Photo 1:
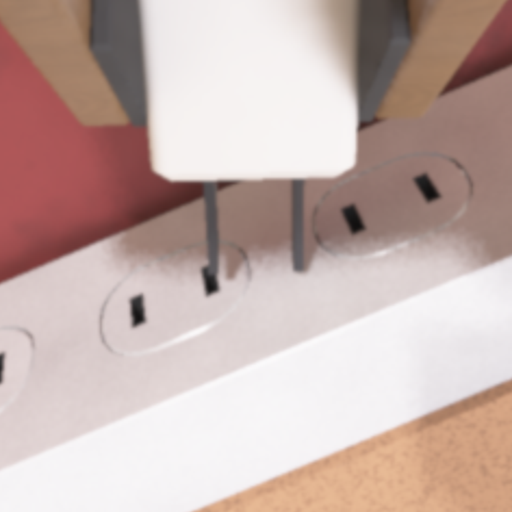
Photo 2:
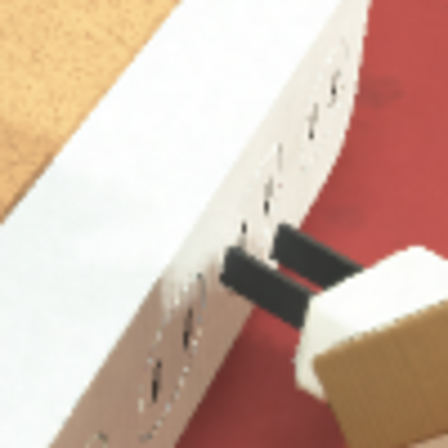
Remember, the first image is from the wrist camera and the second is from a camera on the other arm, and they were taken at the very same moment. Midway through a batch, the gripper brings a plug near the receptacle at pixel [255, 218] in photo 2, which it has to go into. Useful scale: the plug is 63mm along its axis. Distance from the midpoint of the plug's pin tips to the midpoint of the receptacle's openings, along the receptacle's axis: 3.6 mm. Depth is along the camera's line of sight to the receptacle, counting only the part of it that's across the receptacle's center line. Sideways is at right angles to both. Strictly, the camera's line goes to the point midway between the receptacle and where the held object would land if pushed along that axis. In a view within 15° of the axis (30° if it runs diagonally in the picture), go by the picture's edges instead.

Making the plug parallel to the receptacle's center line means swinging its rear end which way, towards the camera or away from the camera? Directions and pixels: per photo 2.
Away

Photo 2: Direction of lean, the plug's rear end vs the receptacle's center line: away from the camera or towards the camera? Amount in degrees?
16° towards

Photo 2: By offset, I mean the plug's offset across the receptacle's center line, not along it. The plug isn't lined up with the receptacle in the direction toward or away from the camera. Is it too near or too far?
Too near

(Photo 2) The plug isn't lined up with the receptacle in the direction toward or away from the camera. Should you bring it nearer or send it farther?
Farther

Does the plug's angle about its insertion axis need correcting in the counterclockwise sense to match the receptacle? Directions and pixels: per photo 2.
Yes.

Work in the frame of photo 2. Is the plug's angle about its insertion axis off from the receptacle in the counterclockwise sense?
No.
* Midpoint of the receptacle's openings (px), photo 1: (173, 294)
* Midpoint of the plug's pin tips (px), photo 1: (255, 261)
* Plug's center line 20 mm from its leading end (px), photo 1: (253, 149)
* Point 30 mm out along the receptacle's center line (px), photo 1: (88, 151)
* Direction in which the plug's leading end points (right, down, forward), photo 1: [0.02, 0.87, 0.49]
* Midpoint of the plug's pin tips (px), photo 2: (249, 250)
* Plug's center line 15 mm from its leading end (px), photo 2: (328, 296)
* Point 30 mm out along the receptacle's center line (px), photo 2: (435, 269)
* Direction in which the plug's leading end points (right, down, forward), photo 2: [-0.79, -0.44, 0.43]
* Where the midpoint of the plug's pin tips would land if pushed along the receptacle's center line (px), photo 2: (227, 244)
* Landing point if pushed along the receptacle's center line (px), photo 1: (264, 278)
